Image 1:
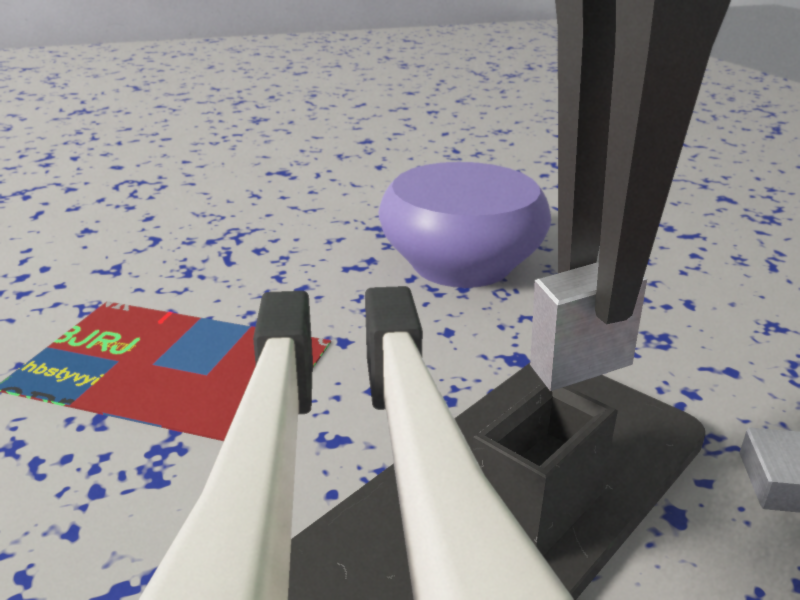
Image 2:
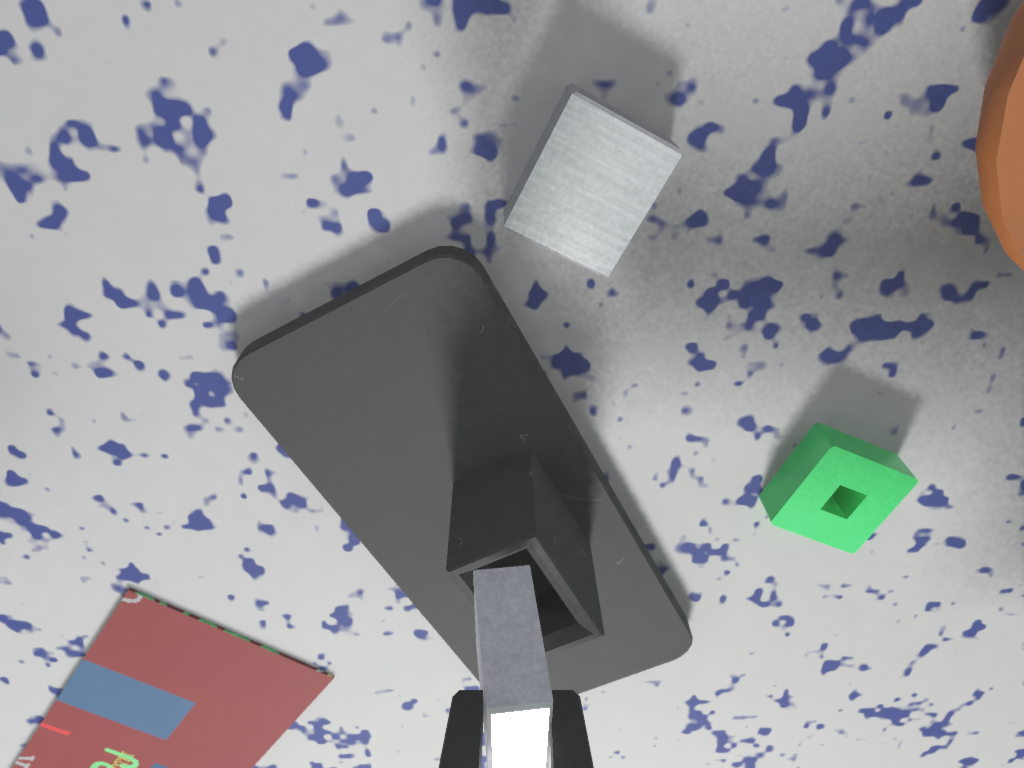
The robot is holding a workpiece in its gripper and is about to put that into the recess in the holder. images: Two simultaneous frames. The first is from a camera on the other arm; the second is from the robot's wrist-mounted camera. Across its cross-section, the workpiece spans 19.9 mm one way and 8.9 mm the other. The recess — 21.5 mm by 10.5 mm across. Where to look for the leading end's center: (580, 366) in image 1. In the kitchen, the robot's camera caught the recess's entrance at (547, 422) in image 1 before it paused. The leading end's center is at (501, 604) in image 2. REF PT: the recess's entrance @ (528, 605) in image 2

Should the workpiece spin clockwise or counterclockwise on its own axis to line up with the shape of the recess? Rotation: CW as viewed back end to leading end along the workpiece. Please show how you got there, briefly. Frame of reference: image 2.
Across its leading end, its midline runs from (477, 606) to (524, 602)
Matched to the recess, that would run from (480, 613) to (522, 595)
So it's rolled about 28° clockwise
Answer: counterclockwise

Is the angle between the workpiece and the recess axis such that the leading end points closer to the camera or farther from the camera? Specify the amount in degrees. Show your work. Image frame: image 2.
If it were straight, the workpiece would be seen about 47° from end-on
It's seen about 53° from end-on
Its back end leans 53 - 47 = 6° farther from the camera, so its leading end points closer to the camera
Answer: closer, 6°

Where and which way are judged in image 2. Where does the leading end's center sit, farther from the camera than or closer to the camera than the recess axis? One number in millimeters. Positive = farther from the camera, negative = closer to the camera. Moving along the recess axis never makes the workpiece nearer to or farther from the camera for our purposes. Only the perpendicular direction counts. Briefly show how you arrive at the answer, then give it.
Image 2: leading end at (501, 604), recess at (528, 605)
Image 1: leading end at (580, 366), recess at (547, 422)
Let g be the gap along the axis, d the offset away from image 2's camera, and s the offset to the right in image 2
s ≈ -4.6 mm
In image 2 it looks -0.3 mm out along the axis: 0.73 g + 0.68 d + 0.02 s = -0.3
In image 1 it looks 13.0 mm out along the axis: 0.78 g - 0.36 d - 0.51 s = 13.0
Solving: g = 9.0 mm, d = -10.0 mm
Answer: -10.0

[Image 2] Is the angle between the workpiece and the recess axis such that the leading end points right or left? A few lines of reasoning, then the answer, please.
Leading end at (501, 604)
20 mm back along its center line: (516, 720)
If it were straight, that would be at (502, 711)
The difference has a component of 13.7 px right
At about 7.03 px/mm, that's 13.7 / 7.03 = 1.9 mm
Its back end leans asin(1.9 / 20) = 5° that way, so its leading end points left
Answer: left

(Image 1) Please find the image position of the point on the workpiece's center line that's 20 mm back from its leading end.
(589, 293)

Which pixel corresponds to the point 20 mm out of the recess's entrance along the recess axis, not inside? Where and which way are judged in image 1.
(558, 343)

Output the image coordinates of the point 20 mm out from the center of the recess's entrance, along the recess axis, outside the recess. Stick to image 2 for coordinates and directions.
(532, 700)

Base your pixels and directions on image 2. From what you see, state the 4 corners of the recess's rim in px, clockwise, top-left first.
(474, 577), (526, 556), (579, 631), (529, 650)

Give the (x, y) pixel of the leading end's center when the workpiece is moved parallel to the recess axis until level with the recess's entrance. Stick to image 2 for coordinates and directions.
(501, 565)

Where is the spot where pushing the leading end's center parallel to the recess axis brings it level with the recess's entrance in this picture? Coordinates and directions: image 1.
(575, 399)
